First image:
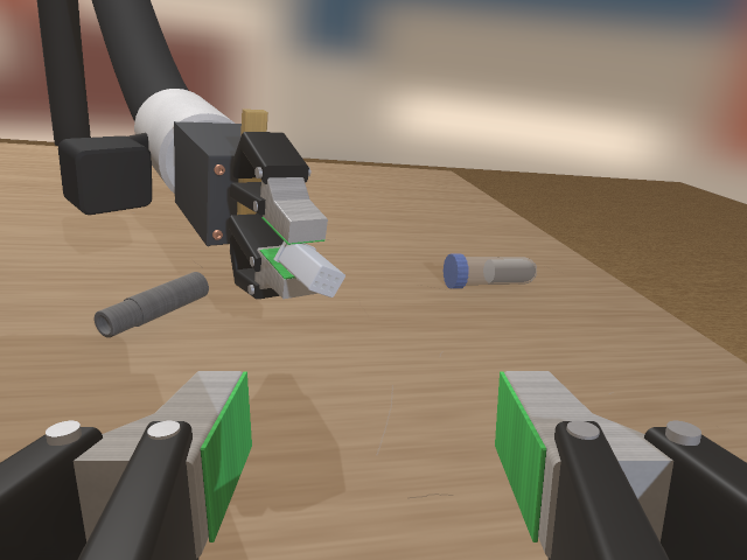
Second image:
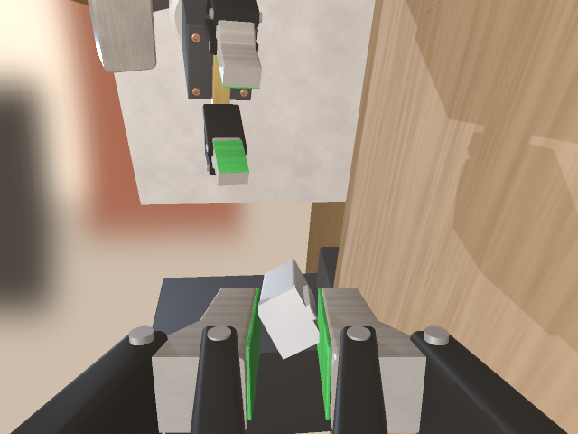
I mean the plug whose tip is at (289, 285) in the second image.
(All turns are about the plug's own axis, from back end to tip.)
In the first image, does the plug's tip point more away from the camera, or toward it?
Toward
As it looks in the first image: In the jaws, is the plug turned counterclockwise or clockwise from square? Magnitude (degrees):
Clockwise, 27.3°
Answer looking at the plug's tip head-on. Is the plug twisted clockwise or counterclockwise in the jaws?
Clockwise
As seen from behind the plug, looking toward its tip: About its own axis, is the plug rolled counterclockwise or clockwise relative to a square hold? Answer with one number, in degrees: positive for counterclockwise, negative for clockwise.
+27.3
